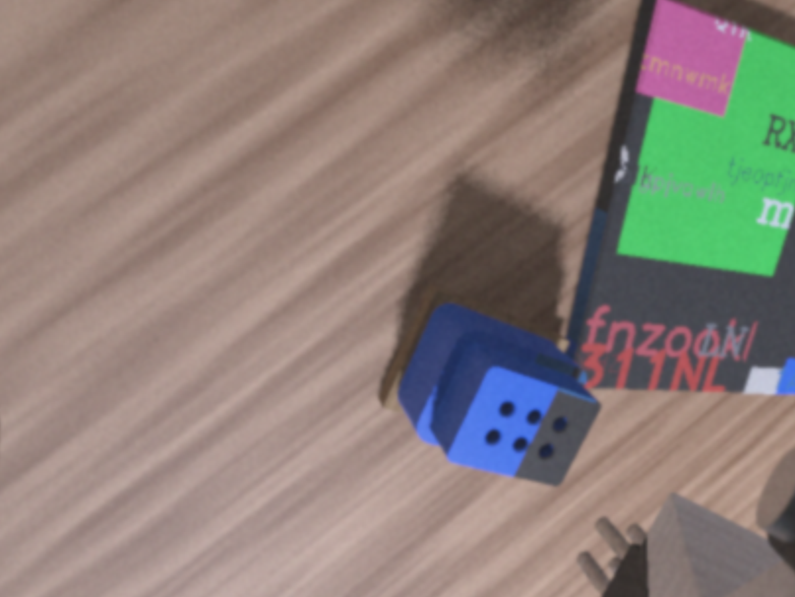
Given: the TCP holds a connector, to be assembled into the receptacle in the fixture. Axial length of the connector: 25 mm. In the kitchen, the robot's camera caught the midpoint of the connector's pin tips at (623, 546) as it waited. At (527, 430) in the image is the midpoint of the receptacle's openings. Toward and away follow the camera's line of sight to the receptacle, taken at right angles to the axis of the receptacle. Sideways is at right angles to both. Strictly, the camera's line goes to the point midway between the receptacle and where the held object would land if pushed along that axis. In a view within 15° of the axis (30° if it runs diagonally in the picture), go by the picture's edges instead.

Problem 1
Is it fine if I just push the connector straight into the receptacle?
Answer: Yes. It's lined up and straight, so guide it straight in.

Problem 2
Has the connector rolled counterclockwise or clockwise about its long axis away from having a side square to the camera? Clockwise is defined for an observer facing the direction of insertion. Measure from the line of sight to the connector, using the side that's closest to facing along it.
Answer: Counterclockwise

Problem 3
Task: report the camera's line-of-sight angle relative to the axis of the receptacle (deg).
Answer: 36

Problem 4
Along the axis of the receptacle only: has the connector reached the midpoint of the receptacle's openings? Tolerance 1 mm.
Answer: No

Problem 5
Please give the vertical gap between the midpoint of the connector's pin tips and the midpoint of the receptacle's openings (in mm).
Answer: 32

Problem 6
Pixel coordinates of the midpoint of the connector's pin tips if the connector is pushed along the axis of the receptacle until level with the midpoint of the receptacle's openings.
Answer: (527, 430)
